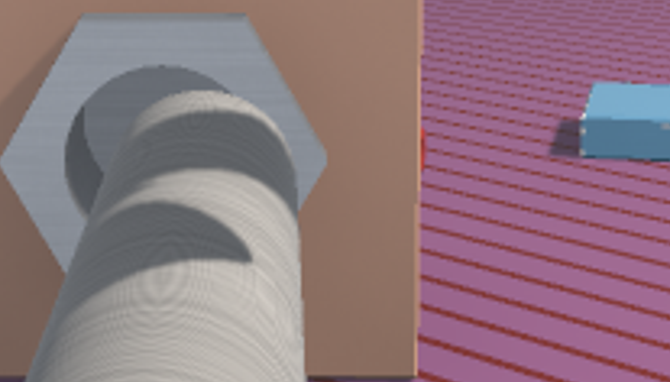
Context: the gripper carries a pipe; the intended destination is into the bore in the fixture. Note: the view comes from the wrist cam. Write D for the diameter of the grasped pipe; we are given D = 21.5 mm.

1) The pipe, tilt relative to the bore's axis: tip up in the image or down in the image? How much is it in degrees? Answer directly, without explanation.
Down, 0.4 deg
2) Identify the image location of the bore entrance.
[162, 162]
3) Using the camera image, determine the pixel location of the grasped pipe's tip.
[202, 183]
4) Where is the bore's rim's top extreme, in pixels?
[162, 65]
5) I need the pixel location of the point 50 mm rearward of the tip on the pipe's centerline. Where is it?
[183, 301]
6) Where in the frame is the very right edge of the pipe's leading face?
[296, 183]
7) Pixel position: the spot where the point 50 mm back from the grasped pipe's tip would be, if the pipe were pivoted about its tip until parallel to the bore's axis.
[187, 305]
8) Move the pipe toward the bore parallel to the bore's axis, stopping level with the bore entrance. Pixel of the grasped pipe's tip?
[205, 161]
